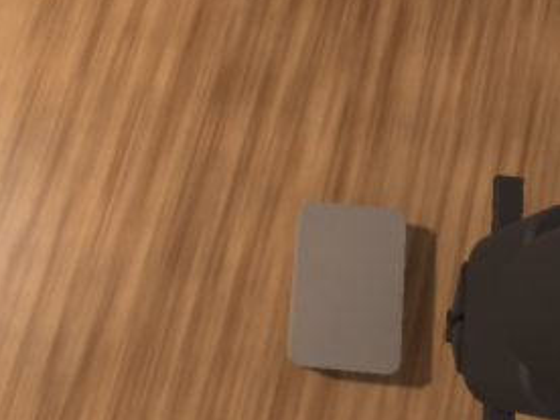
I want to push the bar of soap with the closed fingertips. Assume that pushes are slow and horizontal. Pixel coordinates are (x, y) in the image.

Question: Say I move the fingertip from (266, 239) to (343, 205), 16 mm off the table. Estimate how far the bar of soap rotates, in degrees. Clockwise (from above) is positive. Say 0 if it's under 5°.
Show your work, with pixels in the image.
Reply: In the image, it goes mostly right.
The center of mass is at (345, 288).
The push's line passes above the center of mass.
Pushing right, above the center of mass, turns it clockwise.
Answer: 29
